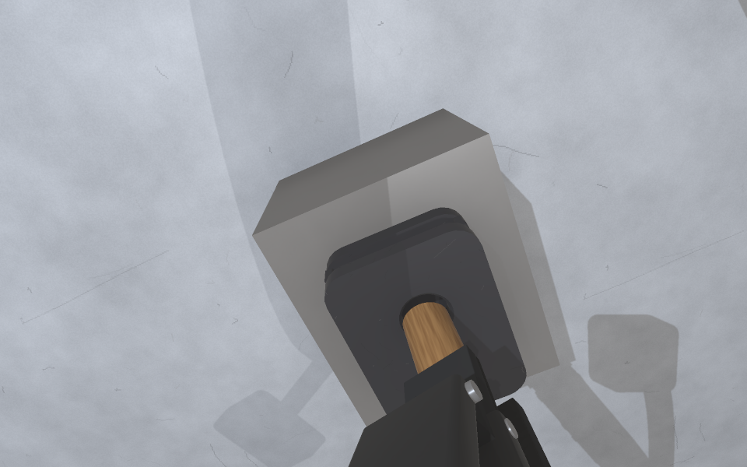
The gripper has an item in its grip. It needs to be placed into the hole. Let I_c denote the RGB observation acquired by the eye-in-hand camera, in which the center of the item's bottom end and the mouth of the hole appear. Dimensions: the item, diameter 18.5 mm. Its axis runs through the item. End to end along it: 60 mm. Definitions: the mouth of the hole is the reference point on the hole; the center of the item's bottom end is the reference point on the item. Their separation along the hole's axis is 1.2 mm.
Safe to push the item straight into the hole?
No. Swing the item's rear end 2.9 deg to the left and 7.4 deg toward the viewer, pivoting on its leading end. Shift the item 0.8 mm to the right and 0.5 mm away from the viewer. Then slide it straight in.

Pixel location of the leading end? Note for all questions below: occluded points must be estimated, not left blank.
[424, 318]

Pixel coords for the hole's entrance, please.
[426, 317]

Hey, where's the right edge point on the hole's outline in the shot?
[450, 309]

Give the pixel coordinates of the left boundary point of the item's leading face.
[406, 324]

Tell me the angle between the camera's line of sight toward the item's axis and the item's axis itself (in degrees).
43.5 deg

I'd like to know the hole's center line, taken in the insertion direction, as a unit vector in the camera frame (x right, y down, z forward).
[-0.07, -0.39, 0.92]

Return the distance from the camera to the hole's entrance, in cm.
17.2 cm

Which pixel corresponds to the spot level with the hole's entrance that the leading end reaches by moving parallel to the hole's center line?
[424, 316]

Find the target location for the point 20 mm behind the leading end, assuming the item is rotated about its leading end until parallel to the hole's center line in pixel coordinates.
[435, 351]
